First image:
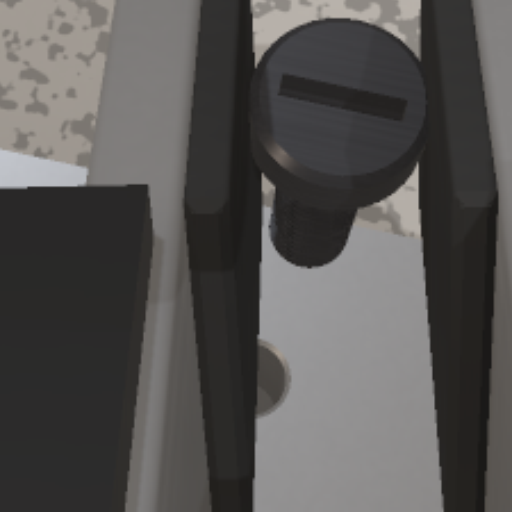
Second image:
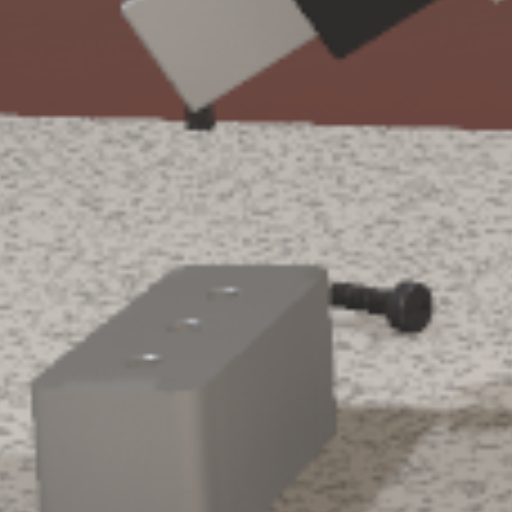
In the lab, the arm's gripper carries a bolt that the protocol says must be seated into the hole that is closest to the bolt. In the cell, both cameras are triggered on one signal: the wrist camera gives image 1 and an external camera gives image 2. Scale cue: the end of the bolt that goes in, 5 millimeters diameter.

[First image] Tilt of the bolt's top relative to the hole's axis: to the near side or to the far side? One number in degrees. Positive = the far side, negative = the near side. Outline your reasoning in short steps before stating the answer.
If it were straight, the bolt would be seen about 20° from end-on
It's seen about 20° from end-on
Its top leans 20 - 20 = 0°
So: 0
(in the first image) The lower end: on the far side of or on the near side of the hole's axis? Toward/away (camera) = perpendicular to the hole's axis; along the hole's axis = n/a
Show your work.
The first image: lower end at [308, 231], hole at [249, 377]
The second image: lower end at [200, 127], hole at [222, 293]
Let g be the gap along the axis, d the offset away from the first image's camera, and s the offset to the right in the first image
s ≈ 1.6 mm
In the first image it looks 9.4 mm out along the axis: 0.26 g + 0.97 d - 0.02 s = 9.4
In the second image it looks 26.6 mm out along the axis: 0.97 g + 0.08 d + 0.23 s = 26.6
Solving: g = 26.8 mm, d = 2.5 mm
So: far side
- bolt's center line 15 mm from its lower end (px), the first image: [332, 138]
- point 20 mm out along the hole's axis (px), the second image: [215, 172]
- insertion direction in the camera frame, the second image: [0.06, 0.99, 0.16]
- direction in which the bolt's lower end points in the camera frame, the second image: [0.06, 0.99, 0.16]
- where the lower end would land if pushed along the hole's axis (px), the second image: [210, 290]
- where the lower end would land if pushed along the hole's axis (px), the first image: [278, 350]
